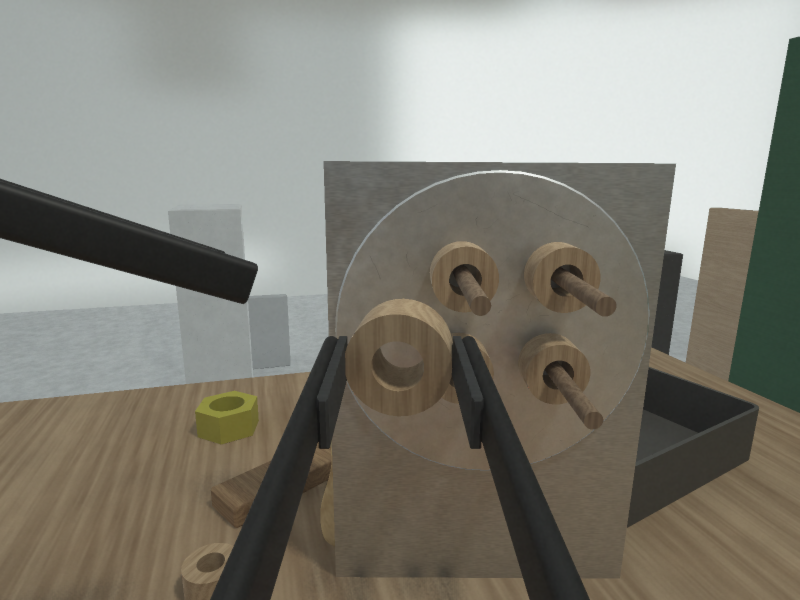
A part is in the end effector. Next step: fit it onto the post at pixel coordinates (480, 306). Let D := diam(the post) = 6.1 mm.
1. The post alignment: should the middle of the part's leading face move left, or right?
right
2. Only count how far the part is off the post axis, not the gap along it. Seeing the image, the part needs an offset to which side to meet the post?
The right
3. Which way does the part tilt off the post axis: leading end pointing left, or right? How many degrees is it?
right, 5.7°
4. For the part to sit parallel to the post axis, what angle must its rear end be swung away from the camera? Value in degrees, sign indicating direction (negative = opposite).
1.8
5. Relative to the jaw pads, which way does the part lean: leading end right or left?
right
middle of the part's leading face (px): (403, 345)
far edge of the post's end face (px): (483, 315)
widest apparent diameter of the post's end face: 21 px
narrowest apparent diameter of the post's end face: 20 px
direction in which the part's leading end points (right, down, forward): [0.10, -0.25, 0.96]
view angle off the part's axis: 20.2°
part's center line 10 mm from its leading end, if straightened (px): (404, 359)
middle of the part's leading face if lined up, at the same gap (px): (495, 330)
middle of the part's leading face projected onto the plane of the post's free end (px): (403, 319)
